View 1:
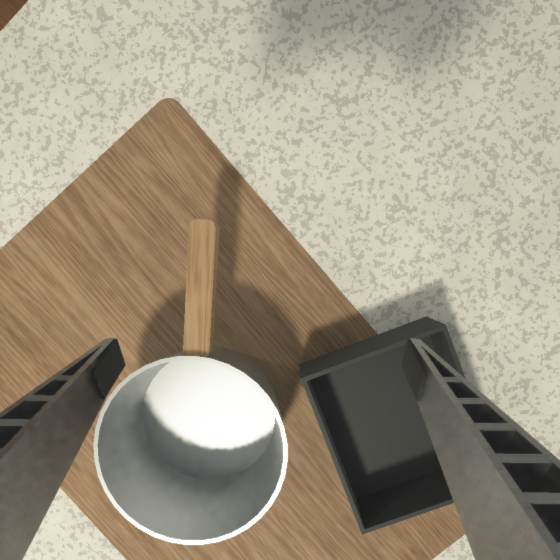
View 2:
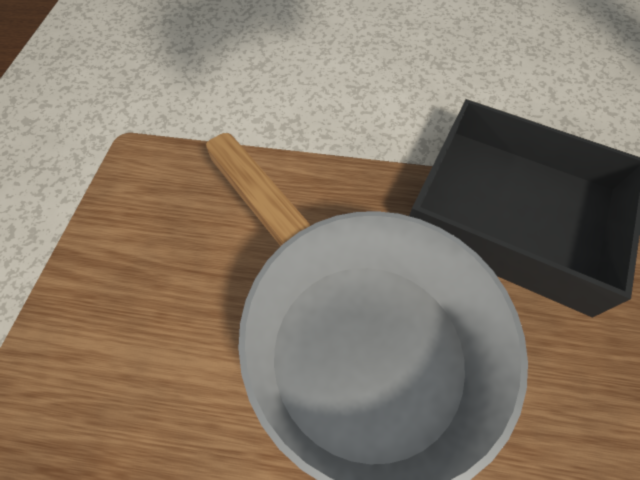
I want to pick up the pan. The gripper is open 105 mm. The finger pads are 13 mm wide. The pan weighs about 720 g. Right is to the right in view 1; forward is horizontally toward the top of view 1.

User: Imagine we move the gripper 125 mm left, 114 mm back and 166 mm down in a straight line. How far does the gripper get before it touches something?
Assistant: All the way
